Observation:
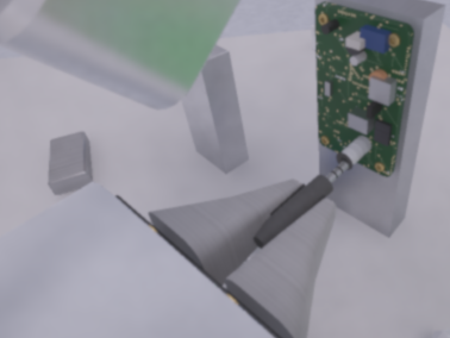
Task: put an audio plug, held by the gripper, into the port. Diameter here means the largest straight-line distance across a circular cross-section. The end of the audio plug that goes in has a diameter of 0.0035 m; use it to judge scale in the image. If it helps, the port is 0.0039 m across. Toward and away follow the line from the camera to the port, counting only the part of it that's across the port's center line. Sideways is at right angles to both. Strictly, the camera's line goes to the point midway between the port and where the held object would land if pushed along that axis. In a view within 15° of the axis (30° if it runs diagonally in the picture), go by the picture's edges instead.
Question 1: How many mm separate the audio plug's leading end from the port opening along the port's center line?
2.9 mm

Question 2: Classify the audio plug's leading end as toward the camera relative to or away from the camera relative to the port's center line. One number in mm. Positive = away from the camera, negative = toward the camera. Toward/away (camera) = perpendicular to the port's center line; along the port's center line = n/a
-2.9

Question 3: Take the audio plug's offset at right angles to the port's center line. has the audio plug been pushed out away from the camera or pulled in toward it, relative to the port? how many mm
pulled in toward the camera, 2.9 mm

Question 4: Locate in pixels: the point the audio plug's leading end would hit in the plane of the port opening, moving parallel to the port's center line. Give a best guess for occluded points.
[349, 160]

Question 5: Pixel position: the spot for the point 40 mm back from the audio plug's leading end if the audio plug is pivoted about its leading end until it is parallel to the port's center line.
[277, 227]

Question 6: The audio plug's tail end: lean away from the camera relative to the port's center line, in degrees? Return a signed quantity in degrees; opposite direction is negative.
0

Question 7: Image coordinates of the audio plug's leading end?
[345, 164]

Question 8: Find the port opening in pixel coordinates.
[344, 161]

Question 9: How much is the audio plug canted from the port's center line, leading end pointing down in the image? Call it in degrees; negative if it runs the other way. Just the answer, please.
0
